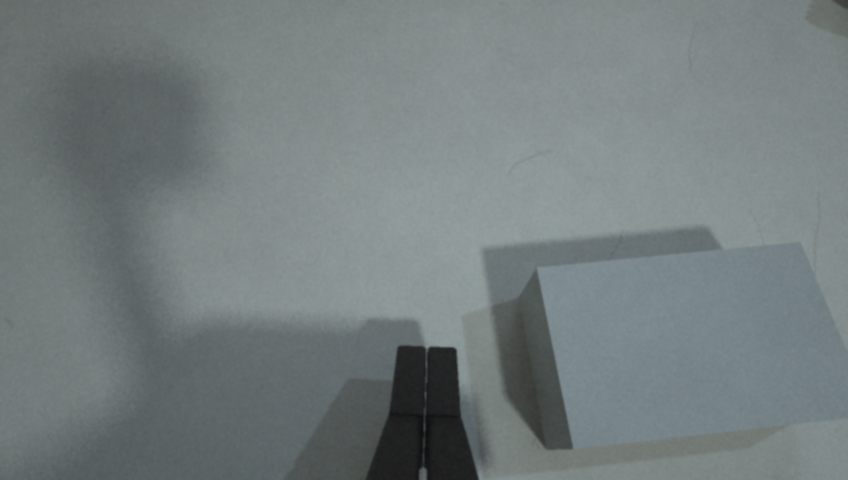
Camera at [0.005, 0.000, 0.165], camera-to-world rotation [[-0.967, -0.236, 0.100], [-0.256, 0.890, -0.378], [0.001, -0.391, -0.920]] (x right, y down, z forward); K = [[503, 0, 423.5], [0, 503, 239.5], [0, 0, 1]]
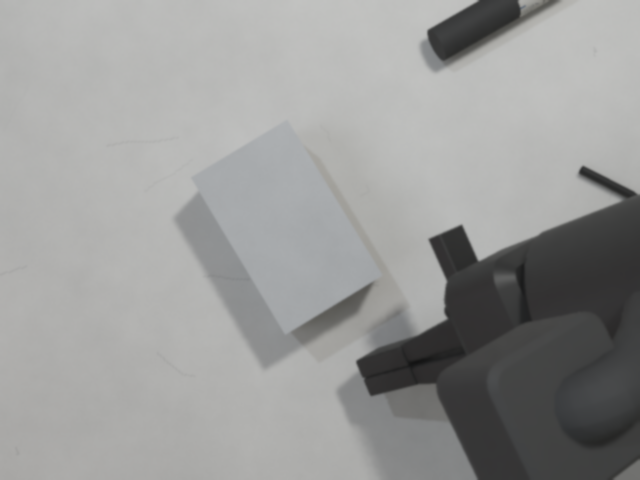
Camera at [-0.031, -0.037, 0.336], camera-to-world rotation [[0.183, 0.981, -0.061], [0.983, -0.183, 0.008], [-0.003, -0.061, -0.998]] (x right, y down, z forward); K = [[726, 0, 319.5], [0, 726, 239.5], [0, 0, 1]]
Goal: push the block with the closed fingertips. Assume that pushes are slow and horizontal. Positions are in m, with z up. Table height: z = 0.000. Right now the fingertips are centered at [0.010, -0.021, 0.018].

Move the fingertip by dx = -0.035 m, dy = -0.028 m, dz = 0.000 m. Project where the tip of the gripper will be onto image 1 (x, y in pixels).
[564, 311]

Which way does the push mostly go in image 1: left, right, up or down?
right

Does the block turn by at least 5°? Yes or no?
Yes

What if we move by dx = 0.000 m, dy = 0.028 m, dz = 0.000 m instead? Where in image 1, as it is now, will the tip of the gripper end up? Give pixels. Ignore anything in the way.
[398, 478]
